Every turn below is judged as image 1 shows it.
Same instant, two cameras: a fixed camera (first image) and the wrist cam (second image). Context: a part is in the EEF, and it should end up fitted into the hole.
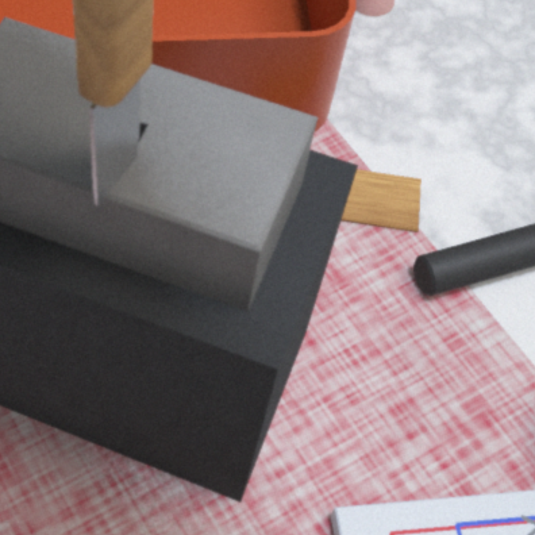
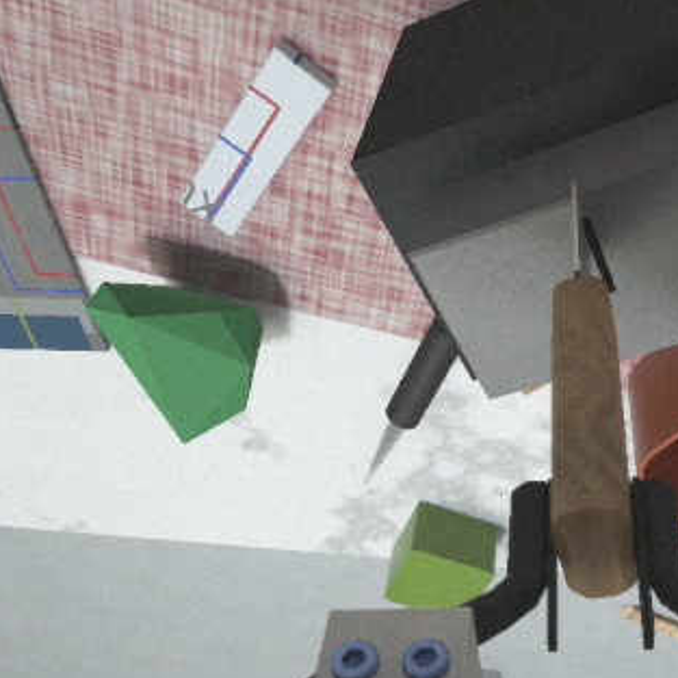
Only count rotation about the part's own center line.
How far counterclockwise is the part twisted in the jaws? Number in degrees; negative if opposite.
+9
